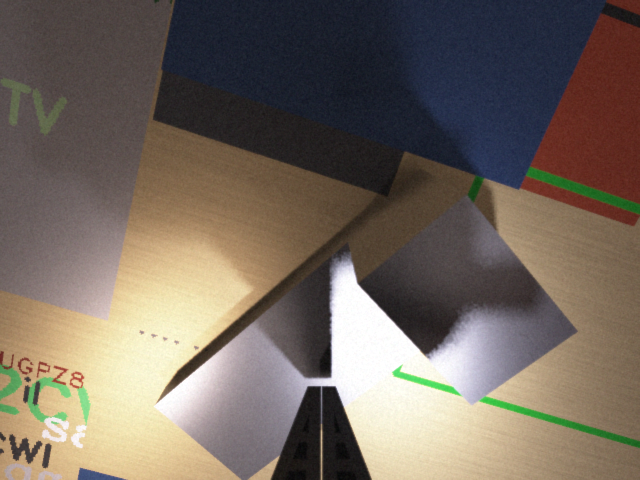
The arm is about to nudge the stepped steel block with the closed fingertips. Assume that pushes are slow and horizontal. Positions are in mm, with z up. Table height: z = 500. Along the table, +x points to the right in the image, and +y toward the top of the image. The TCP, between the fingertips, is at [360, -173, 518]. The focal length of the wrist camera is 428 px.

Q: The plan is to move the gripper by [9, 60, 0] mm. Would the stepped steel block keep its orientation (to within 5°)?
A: No
